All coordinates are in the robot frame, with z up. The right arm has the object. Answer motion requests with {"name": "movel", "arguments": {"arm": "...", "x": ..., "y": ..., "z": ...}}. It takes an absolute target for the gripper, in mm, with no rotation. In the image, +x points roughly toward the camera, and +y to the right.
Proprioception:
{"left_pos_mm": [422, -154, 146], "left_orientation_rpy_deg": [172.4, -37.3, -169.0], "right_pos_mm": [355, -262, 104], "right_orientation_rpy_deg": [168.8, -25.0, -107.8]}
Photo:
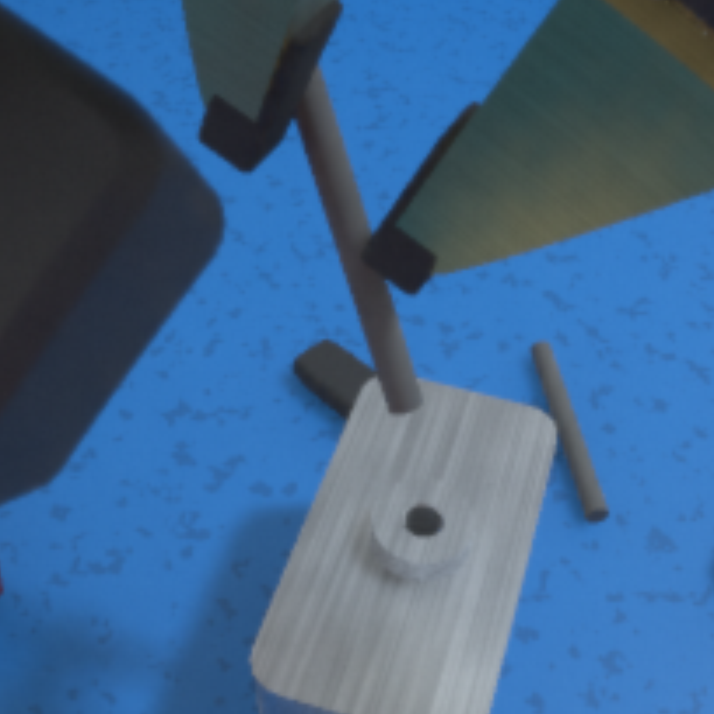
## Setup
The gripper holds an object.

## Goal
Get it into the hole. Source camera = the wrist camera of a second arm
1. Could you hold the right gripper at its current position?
{"name": "movel", "arguments": {"arm": "right", "x": 355, "y": -262, "z": 104}}
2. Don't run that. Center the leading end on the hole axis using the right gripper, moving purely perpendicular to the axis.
{"name": "movel", "arguments": {"arm": "right", "x": 358, "y": -257, "z": 104}}
